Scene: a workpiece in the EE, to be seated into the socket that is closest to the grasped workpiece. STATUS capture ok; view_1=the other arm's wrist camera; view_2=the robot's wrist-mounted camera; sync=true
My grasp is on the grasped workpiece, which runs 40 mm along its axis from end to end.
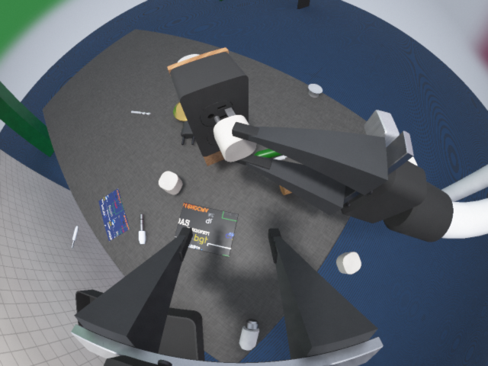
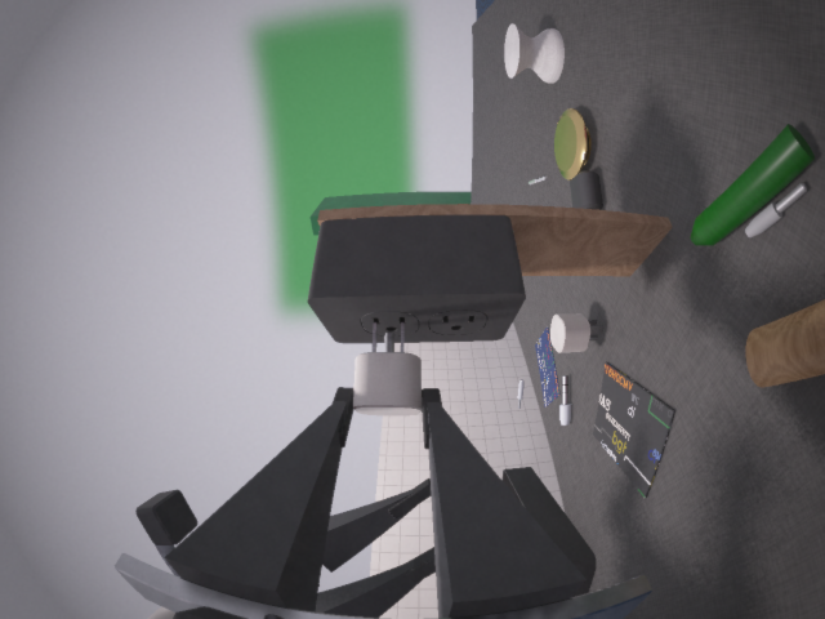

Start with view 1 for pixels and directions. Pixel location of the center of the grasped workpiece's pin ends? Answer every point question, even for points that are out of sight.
(222, 115)

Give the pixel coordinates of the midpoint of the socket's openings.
(217, 114)

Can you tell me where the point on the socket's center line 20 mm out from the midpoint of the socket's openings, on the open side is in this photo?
(225, 130)

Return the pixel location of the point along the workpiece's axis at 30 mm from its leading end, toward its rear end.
(236, 140)

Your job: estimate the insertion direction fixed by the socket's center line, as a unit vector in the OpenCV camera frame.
[-0.42, -0.85, 0.33]

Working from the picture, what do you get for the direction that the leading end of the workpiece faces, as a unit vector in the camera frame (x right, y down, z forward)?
[-0.42, -0.85, 0.33]

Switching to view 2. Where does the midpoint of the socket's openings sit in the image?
(390, 324)

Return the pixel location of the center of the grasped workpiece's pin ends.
(389, 328)

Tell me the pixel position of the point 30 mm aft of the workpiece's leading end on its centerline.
(388, 390)

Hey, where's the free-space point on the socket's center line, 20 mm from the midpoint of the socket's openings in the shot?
(389, 363)

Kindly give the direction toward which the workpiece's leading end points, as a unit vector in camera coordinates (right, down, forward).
[0.00, -0.90, 0.43]

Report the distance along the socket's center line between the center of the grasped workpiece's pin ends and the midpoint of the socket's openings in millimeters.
3.7 mm

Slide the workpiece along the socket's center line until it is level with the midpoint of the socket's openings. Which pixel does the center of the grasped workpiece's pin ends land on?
(389, 321)

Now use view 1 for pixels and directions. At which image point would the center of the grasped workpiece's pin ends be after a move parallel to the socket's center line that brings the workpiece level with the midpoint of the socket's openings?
(221, 112)

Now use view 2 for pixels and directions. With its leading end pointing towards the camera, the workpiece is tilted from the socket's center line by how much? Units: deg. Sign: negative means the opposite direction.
0

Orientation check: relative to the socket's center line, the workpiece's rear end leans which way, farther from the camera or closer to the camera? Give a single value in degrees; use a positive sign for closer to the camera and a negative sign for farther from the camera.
0

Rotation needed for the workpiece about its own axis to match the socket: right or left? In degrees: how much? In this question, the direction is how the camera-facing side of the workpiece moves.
Left, 3 deg

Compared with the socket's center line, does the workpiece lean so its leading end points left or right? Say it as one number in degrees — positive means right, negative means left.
0

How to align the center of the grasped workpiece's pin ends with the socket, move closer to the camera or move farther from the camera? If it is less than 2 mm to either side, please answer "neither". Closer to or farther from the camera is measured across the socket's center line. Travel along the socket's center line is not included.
Farther

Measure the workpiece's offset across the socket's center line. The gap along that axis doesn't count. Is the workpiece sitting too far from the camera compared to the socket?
No

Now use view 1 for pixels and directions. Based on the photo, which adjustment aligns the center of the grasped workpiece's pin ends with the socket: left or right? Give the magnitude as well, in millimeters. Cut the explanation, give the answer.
Left, 3.6 mm
